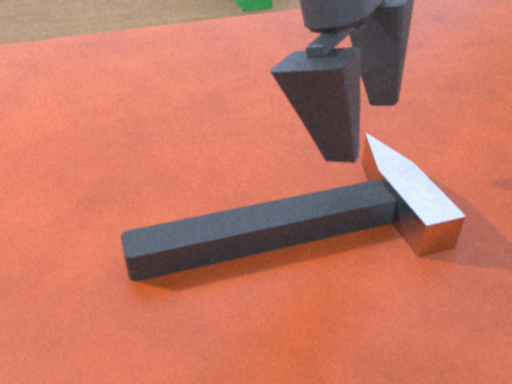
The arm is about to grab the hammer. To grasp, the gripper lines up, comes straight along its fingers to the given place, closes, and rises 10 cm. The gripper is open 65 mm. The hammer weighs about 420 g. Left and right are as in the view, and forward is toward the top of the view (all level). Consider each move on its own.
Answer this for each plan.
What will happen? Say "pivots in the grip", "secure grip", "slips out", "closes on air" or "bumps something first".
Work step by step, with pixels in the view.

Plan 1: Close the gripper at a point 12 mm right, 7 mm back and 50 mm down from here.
Open fingertips: (357, 233) and (391, 176)
Their height above the table: 7 mm
Way in: a finger hits the hammer at (380, 145).
Answer: bumps something first

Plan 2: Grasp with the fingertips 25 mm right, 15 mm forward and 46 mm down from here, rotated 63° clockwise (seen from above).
Open fingertips: (341, 177) and (440, 179)
Their height above the table: 11 mm
Way in: clear.
The fingers overlap it by 17 mm from their tips.
Width at the pads: 26 mm
Once gripped, the pads press on it about 10° from head-on.
Weight: about 420 g
Center of mass: (392, 199)
The pads can hold that.
Answer: secure grip
